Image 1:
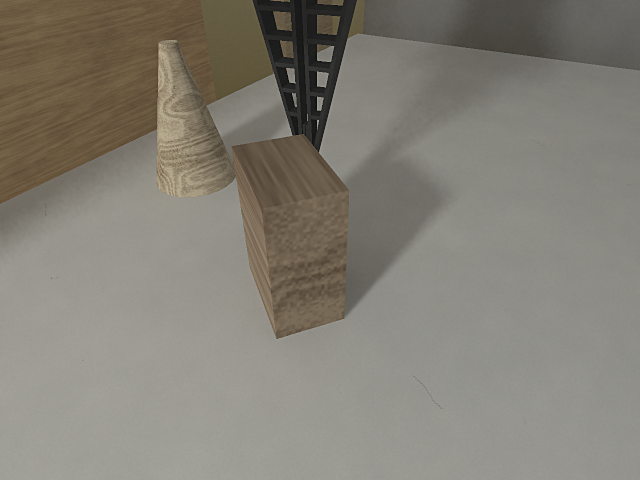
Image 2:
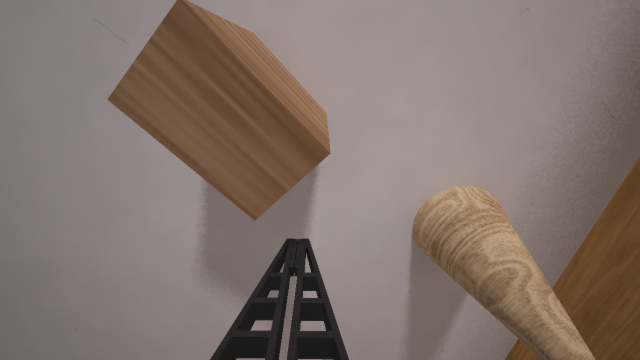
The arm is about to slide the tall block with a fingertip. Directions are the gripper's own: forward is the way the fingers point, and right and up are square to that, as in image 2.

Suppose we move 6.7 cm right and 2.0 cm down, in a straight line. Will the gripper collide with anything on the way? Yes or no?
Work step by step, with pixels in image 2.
Path of the gripper's tip: (298, 243) to (442, 278)
Height above the table: 4.3 cm to 4.3 cm
Nothing is in the way.
Answer: No

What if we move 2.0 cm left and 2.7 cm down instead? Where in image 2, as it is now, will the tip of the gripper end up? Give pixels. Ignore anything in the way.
(258, 289)

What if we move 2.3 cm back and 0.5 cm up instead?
(292, 272)

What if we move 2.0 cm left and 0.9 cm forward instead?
(257, 230)
